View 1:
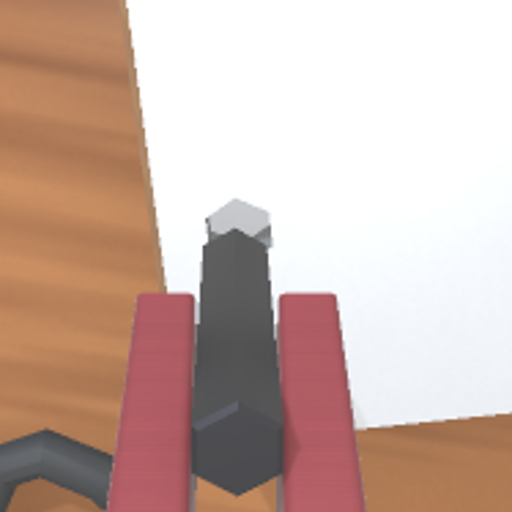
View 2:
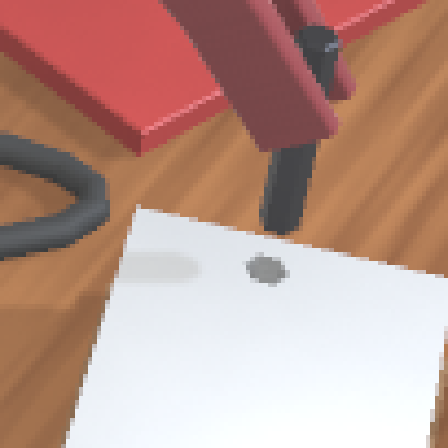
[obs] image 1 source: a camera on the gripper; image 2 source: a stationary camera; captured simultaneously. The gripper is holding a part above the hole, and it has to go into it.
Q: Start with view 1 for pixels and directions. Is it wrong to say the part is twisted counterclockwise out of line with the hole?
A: Yes
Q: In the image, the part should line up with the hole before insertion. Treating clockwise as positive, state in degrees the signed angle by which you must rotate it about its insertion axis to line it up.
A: -7°
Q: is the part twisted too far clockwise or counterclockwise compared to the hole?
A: clockwise
